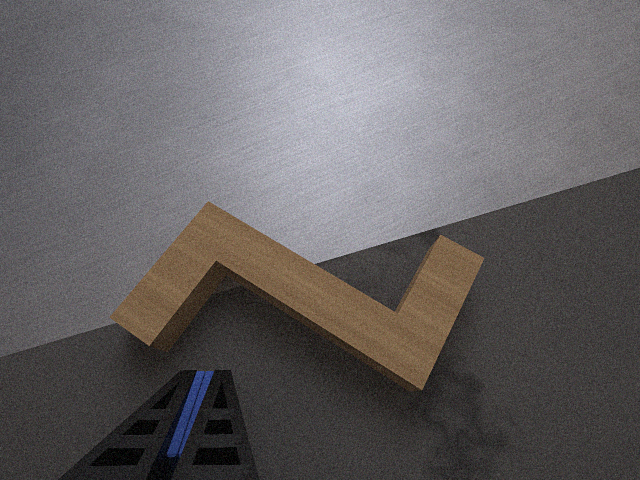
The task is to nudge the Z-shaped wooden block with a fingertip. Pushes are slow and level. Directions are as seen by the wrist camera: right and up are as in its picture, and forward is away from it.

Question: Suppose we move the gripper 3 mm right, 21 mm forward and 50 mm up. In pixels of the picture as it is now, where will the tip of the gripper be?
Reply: (234, 220)

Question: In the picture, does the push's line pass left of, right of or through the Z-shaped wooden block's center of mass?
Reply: Left of it

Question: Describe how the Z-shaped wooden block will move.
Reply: It slides, and turns clockwise by about 25° (seen from above).

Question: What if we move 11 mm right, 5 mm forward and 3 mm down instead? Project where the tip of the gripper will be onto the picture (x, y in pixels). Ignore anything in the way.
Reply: (247, 385)

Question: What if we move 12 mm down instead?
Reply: (207, 423)

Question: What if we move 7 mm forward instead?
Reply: (214, 374)
